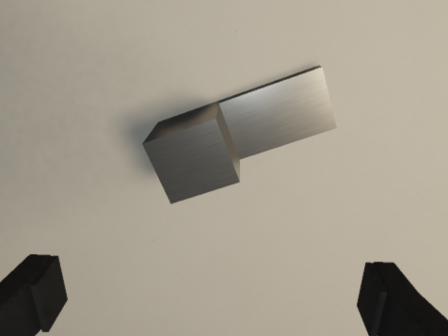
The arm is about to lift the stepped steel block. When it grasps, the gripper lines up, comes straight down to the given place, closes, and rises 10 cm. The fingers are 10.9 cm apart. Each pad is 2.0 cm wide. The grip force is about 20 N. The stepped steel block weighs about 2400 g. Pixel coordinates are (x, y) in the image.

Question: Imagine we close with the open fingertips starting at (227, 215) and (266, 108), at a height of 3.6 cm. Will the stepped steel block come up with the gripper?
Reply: No.
